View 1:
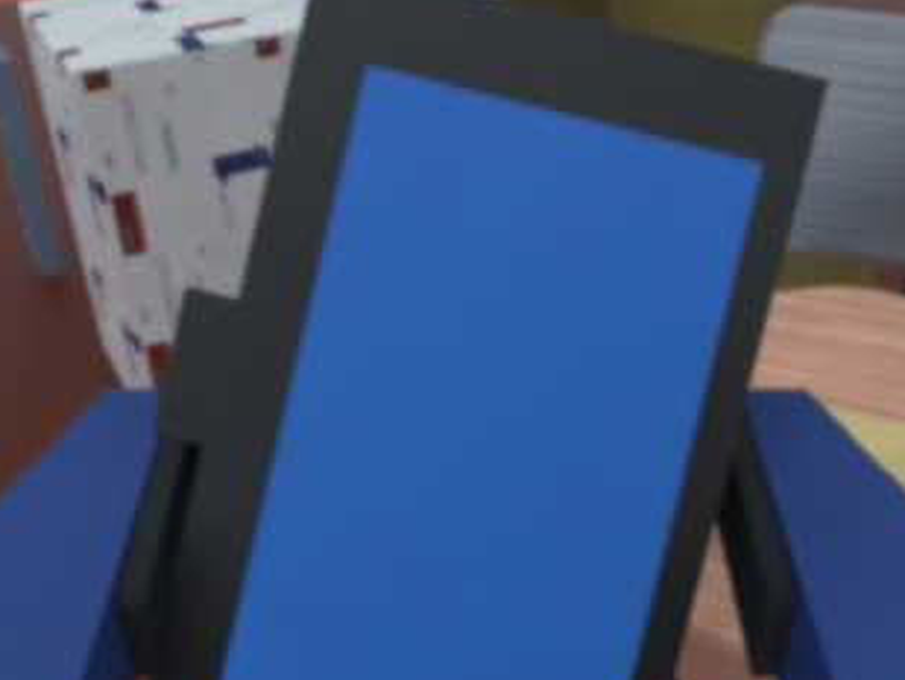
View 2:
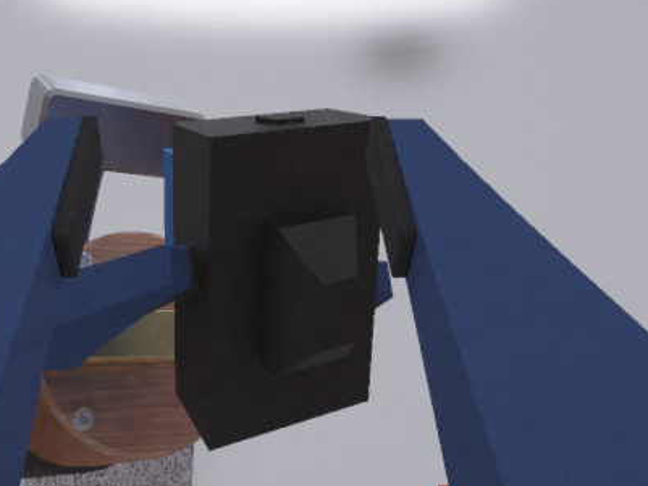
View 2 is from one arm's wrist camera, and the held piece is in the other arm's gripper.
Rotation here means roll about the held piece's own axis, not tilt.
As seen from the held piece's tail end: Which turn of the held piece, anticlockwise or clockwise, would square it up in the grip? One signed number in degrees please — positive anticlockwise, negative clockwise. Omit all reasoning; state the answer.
14

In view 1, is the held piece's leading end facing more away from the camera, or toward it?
Away
